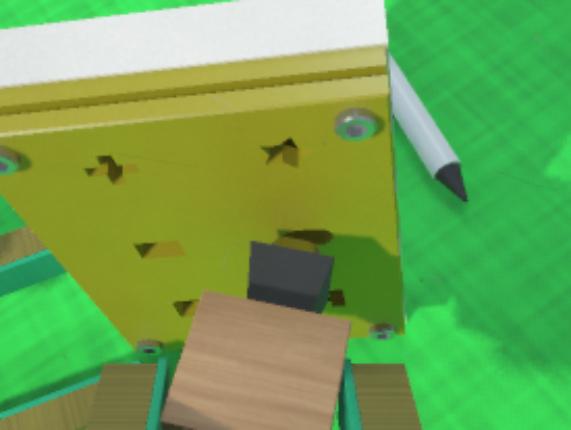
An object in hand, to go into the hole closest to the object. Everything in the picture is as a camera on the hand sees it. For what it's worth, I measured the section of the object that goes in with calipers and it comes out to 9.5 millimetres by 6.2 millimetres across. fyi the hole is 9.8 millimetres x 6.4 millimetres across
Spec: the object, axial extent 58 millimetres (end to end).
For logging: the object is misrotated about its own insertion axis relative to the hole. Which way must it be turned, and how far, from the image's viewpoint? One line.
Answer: counterclockwise 10 degrees

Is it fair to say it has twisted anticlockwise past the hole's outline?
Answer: No

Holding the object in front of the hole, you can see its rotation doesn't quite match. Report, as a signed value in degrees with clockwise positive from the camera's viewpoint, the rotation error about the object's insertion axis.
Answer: +10 degrees

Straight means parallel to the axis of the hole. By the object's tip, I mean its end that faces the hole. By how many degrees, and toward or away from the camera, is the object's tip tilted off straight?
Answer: 11 degrees, away from the camera.

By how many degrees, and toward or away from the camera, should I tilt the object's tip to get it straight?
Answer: 11 degrees, toward the camera.

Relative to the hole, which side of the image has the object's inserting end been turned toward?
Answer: Right

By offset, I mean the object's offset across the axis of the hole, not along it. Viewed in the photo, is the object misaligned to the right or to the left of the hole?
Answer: Left

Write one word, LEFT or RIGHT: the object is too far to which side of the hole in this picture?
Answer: LEFT

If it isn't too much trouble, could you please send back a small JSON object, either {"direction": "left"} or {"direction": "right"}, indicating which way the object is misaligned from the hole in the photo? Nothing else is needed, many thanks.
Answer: {"direction": "left"}
